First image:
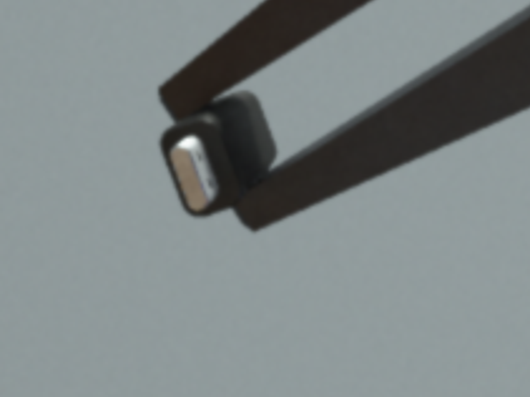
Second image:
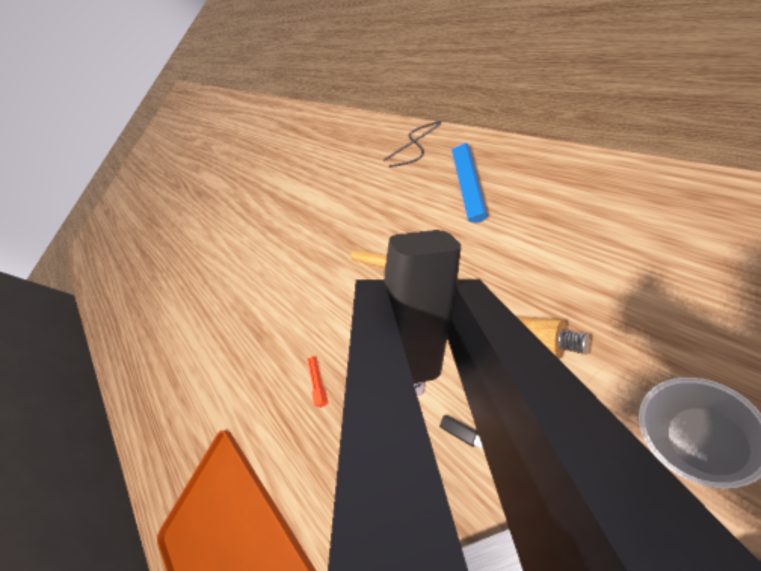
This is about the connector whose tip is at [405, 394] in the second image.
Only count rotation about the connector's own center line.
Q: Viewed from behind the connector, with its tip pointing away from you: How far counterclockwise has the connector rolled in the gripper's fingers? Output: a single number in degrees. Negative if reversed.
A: 13
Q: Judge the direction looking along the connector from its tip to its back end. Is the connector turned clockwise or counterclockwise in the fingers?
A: Clockwise
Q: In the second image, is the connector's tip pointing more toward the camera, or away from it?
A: Away
